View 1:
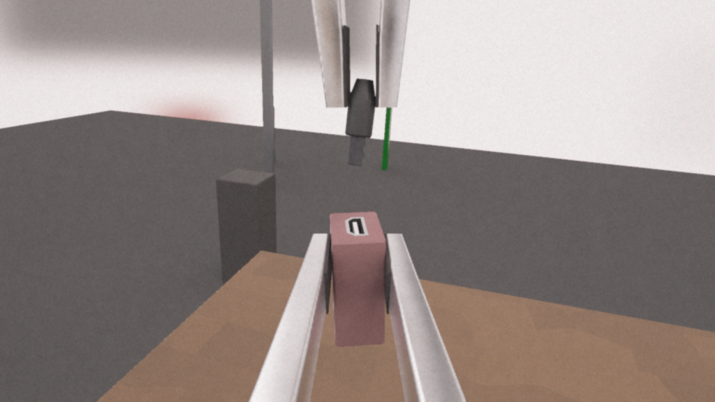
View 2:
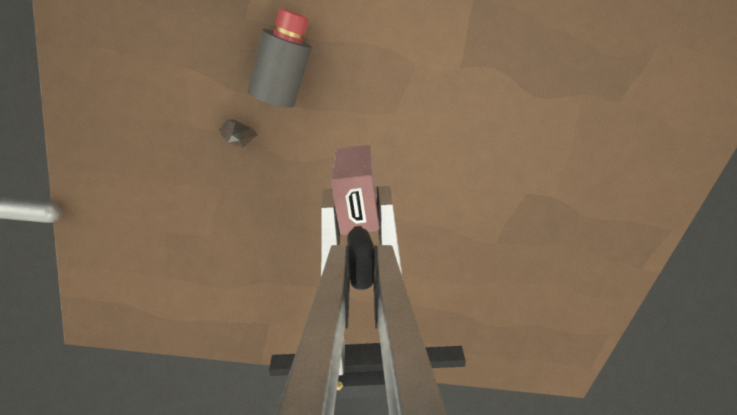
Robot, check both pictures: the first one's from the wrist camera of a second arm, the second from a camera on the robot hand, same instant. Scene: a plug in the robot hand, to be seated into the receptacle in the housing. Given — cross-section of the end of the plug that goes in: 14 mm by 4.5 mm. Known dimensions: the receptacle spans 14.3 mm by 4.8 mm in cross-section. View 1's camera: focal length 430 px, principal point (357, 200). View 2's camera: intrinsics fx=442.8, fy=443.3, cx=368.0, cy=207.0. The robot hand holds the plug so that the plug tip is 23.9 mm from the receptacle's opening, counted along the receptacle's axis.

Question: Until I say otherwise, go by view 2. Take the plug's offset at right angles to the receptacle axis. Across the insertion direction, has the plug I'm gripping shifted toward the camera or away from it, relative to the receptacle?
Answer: It has shifted away from the camera.

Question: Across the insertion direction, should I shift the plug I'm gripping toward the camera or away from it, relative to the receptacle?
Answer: I should shift it toward the camera.

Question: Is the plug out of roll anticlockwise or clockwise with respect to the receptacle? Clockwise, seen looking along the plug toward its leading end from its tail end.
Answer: clockwise

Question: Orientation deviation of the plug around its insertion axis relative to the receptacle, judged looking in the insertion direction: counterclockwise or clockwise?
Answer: clockwise

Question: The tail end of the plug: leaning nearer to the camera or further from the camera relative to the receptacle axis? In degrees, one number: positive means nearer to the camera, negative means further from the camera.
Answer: 9

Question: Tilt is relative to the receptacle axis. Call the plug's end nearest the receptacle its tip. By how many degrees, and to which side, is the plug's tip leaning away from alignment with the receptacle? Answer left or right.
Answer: 7 degrees, left

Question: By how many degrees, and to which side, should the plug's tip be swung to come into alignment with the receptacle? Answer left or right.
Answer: 7 degrees, right
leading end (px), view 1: (355, 163)
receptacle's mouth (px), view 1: (355, 226)
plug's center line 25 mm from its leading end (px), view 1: (364, 84)
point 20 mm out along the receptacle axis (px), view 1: (355, 171)
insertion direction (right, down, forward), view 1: [0.01, 0.94, 0.34]
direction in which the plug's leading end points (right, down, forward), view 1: [-0.11, 0.97, 0.20]
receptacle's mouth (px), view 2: (355, 206)
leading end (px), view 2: (356, 242)
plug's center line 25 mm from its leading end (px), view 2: (363, 270)
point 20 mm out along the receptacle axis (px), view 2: (354, 228)
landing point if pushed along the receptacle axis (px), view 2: (356, 214)
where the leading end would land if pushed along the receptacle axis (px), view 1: (356, 230)
